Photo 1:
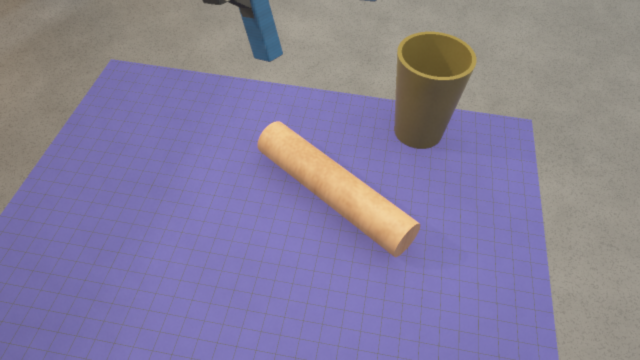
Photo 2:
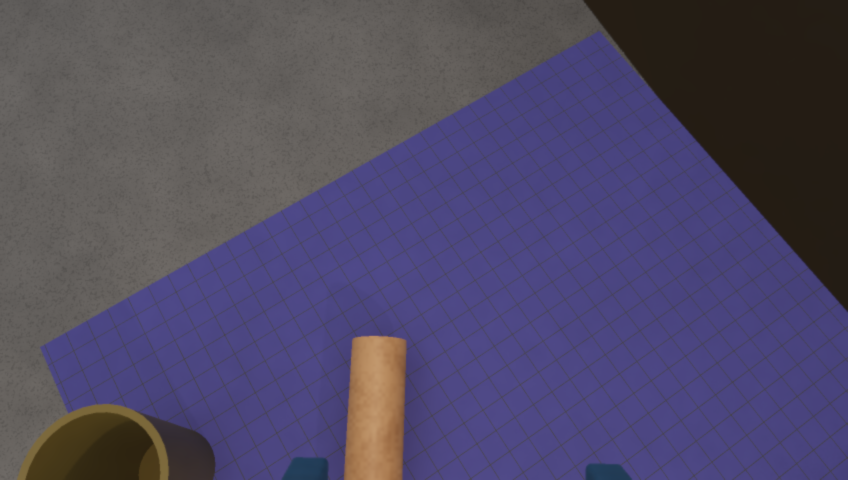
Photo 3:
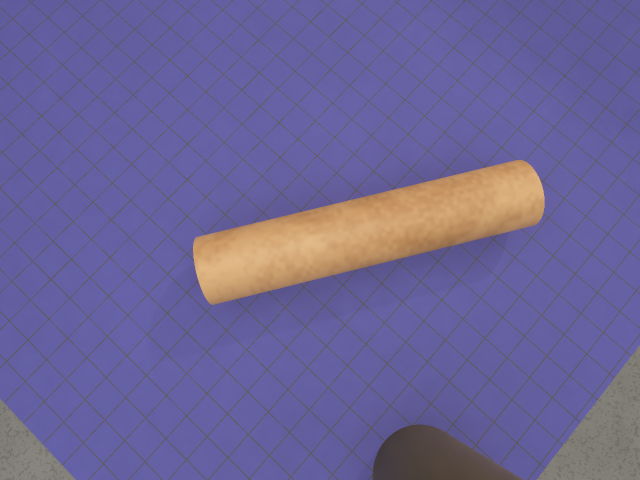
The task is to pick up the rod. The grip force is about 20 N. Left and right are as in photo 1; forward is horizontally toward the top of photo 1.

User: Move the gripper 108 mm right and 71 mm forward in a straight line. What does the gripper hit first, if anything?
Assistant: Nothing
